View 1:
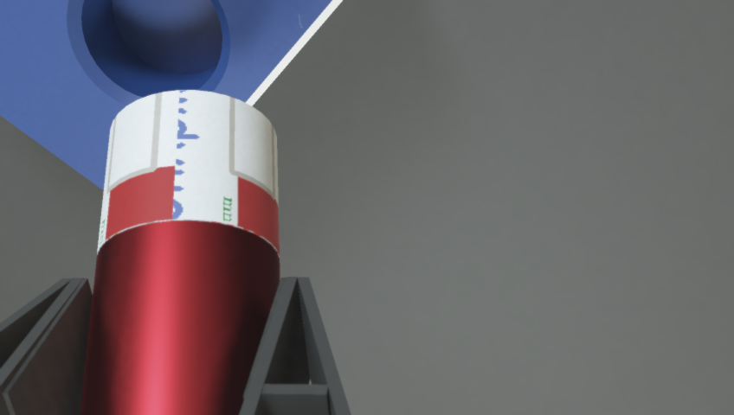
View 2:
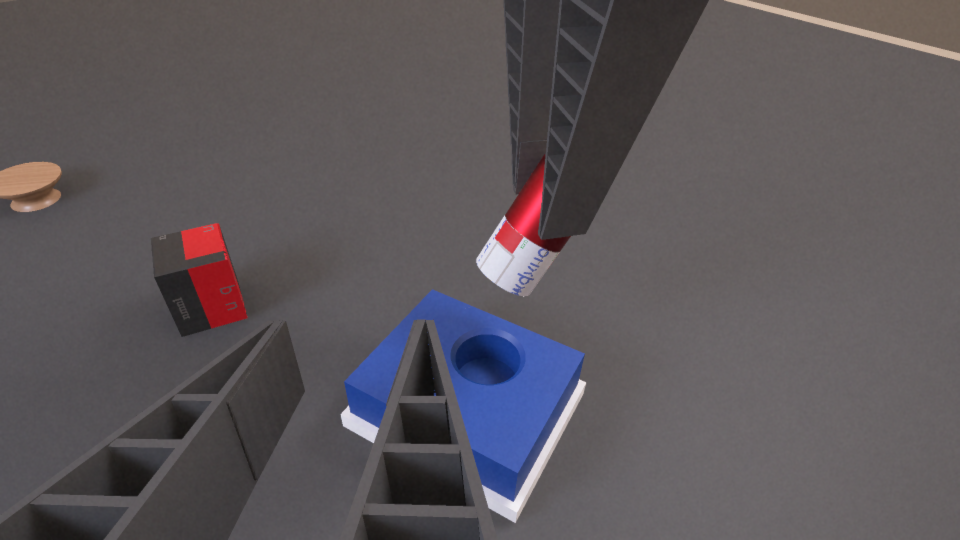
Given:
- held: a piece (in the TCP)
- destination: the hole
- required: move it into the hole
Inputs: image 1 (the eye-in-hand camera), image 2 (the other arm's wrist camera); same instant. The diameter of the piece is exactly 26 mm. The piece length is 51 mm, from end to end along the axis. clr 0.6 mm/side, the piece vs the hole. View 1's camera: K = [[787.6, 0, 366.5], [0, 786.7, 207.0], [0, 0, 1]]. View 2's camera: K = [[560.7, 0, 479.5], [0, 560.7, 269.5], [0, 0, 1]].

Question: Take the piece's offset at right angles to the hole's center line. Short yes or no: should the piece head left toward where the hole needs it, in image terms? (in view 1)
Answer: Yes
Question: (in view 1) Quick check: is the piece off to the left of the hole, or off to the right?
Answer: It's off to the right.
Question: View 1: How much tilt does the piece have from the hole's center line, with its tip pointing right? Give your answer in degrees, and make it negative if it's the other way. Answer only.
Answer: -8
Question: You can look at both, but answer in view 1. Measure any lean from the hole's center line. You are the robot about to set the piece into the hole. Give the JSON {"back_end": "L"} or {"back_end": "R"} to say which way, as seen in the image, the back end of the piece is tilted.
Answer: {"back_end": "R"}
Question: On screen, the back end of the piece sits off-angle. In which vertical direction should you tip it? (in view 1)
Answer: Up
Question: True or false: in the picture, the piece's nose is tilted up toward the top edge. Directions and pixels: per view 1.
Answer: True
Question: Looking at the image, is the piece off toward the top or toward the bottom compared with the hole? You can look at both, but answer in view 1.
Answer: It's off toward the bottom of the image.
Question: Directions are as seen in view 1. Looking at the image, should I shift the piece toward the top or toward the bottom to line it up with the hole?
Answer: Shift it toward the top of the image.
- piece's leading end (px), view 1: (195, 139)
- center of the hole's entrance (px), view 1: (148, 35)
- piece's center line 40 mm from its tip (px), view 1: (185, 383)
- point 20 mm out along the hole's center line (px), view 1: (108, 69)
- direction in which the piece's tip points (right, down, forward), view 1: [-0.08, -0.86, 0.50]
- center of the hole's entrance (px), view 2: (488, 355)
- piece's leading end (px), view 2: (503, 276)
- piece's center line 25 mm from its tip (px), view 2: (537, 226)
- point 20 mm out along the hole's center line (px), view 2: (490, 321)
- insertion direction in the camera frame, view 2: [-0.03, 0.76, 0.65]
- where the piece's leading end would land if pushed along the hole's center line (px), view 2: (499, 324)
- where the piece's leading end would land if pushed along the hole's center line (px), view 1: (236, 81)
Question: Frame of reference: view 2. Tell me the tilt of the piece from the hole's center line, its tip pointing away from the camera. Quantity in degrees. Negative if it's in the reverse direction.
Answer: -19
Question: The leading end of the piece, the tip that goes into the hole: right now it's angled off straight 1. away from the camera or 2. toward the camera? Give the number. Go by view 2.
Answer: 2
